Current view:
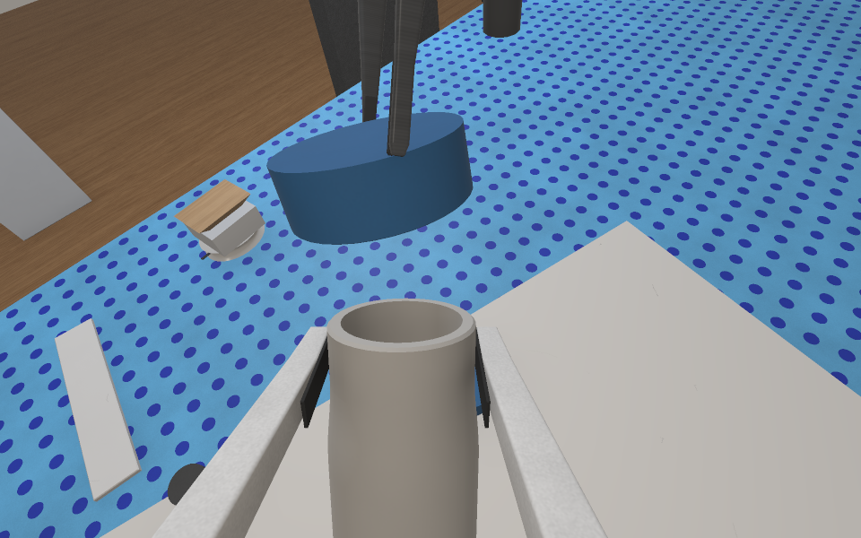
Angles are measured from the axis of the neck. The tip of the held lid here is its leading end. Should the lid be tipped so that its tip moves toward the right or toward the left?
Its tip should move toward the left.
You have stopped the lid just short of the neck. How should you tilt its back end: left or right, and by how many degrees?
Right, 12.3°
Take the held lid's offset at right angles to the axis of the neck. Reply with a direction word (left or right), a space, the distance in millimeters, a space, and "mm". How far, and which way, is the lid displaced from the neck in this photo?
left 5 mm
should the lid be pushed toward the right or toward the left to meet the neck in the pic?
toward the right
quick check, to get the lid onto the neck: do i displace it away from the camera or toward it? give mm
away from the camera, 5 mm
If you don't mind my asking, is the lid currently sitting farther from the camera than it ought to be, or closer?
closer
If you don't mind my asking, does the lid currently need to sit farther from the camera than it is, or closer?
farther
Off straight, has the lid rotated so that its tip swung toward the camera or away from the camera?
Away from the camera
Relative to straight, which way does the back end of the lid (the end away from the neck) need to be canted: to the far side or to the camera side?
Far side
